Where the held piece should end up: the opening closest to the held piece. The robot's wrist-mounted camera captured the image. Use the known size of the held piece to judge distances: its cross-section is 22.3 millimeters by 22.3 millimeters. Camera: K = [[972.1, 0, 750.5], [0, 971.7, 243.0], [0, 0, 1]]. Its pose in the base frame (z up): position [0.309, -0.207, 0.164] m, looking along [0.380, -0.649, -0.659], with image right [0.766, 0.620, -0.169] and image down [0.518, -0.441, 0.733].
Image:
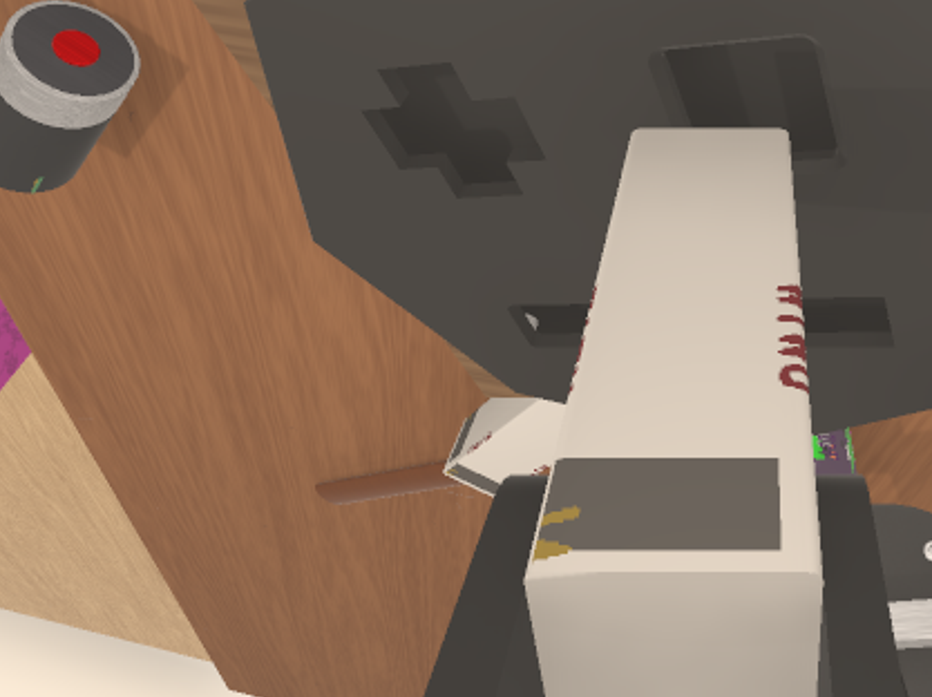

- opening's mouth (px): (750, 112)
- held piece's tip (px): (711, 198)
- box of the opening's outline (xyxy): [655, 42, 838, 173]
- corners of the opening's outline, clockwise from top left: (655, 57), (810, 42), (838, 164), (698, 173)
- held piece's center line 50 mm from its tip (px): (695, 436)
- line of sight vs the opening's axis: 41°
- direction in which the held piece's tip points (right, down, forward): [0.00, -0.53, 0.85]
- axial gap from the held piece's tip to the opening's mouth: 16 mm
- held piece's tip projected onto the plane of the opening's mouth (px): (731, 127)
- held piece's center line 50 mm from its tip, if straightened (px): (625, 509)
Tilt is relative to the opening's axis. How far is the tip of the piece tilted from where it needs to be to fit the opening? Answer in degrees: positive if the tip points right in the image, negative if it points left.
-6°
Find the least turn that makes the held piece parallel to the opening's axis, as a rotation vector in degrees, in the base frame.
[19, 3, 0]
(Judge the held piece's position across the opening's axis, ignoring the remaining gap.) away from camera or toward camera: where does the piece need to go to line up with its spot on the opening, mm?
toward camera, 4 mm
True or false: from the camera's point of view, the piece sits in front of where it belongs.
False
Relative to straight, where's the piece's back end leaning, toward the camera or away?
It's leaning toward the camera.
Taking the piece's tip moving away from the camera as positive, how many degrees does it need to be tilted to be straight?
-18°
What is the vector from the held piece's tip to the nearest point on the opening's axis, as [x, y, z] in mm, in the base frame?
[0.2, 4.5, 0.0]
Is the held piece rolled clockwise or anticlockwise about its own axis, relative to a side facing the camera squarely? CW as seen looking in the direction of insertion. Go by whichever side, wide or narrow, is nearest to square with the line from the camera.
anticlockwise
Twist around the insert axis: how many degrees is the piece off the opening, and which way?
12°, clockwise
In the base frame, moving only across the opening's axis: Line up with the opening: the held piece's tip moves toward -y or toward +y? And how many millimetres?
+y, 5 mm
